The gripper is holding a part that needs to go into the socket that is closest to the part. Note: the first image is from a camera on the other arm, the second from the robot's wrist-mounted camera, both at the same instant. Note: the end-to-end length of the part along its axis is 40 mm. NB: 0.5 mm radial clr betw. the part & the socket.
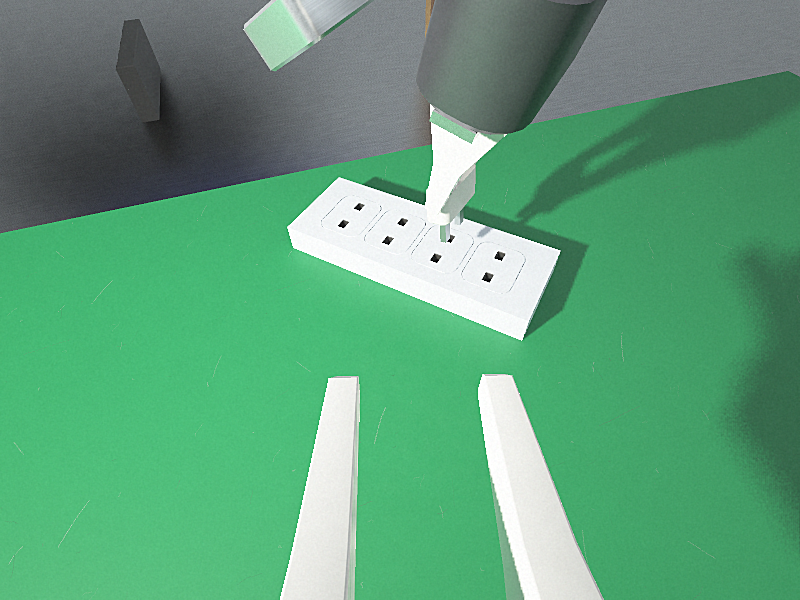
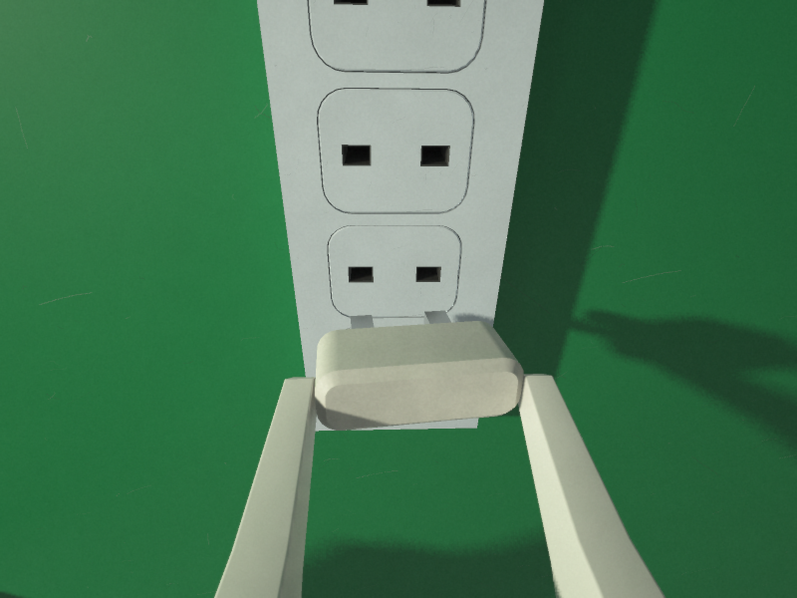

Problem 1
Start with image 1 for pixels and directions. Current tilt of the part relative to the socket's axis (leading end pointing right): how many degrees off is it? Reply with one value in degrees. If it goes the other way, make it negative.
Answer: 5
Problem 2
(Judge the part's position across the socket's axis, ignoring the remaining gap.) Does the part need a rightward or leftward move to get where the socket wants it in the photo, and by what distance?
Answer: Leftward, 5.4 mm
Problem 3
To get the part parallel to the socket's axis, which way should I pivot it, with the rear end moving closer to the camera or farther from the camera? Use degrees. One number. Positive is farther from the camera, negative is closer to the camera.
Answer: -9
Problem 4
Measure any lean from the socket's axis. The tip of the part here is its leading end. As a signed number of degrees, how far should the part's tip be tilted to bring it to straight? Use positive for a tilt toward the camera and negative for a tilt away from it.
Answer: -9°
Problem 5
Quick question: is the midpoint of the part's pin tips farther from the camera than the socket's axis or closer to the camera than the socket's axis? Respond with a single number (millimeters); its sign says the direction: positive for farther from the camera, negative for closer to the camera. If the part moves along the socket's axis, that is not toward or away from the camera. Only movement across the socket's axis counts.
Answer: -1.6
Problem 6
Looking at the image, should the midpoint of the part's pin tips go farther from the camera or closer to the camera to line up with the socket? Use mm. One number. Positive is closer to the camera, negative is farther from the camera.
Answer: -1.6
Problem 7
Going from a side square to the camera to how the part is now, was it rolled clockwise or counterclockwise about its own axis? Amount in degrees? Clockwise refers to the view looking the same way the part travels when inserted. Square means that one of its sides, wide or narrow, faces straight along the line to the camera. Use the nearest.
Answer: clockwise, 25 deg
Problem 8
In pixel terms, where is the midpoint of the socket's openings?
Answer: (442, 247)
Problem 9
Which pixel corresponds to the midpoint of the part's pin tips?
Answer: (452, 231)
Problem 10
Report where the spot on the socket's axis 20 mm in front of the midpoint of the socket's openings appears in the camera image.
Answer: (444, 226)
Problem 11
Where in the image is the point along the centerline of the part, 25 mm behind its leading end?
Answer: (451, 197)
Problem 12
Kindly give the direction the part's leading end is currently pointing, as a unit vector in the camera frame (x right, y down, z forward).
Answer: [0.09, 0.74, 0.67]
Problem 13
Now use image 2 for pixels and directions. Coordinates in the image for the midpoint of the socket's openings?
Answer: (394, 274)
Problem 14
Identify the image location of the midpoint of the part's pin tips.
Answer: (397, 318)
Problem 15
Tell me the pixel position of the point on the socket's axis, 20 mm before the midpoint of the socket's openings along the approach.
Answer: (396, 307)
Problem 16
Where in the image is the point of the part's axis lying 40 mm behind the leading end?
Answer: (423, 399)
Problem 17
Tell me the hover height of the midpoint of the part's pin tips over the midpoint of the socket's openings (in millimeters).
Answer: 17.2 mm
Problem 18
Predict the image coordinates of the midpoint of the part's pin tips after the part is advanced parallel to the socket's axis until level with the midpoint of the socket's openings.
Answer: (396, 289)
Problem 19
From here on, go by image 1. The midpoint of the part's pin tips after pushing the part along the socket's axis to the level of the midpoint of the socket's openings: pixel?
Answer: (450, 250)
